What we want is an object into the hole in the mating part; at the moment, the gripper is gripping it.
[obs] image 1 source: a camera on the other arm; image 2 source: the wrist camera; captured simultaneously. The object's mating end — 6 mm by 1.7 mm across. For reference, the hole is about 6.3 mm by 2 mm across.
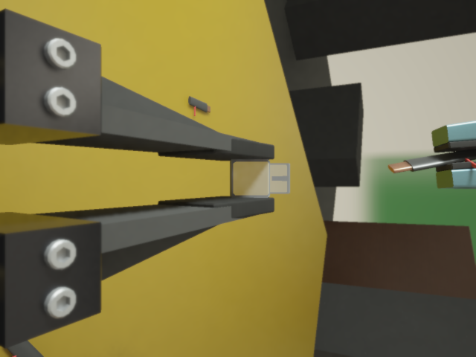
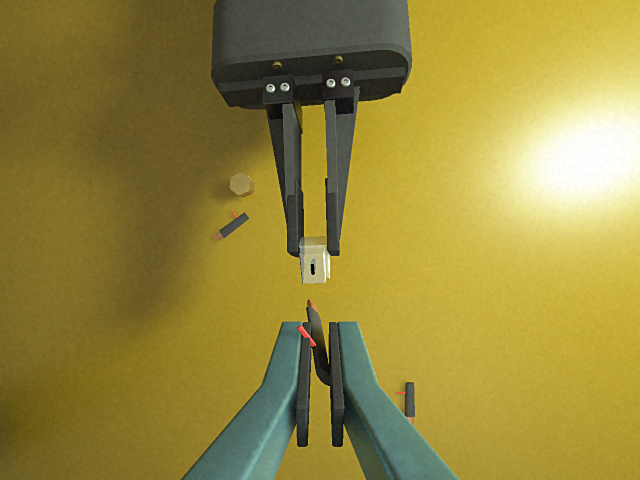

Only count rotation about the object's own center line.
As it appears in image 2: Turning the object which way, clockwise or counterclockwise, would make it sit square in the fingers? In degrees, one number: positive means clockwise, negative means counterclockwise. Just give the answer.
31
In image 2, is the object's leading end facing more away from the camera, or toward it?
Away
